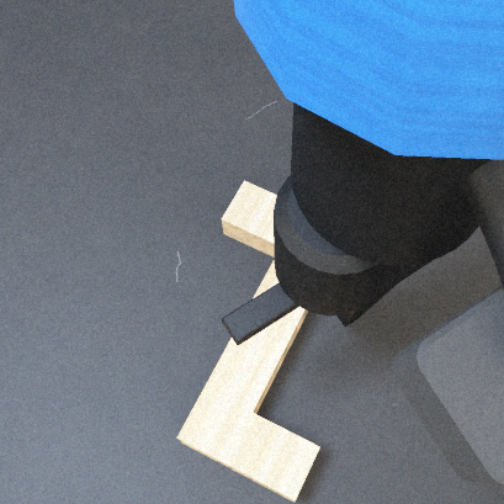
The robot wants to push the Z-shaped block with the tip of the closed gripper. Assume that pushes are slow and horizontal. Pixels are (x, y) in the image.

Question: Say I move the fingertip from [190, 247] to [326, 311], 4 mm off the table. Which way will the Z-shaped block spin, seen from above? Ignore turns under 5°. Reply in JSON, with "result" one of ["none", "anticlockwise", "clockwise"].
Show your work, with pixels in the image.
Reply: In the image, it goes mostly right.
The center of mass is at [267, 330].
The push's line passes above the center of mass.
Pushing right, above the center of mass, turns it clockwise.
Answer: {"result": "clockwise"}
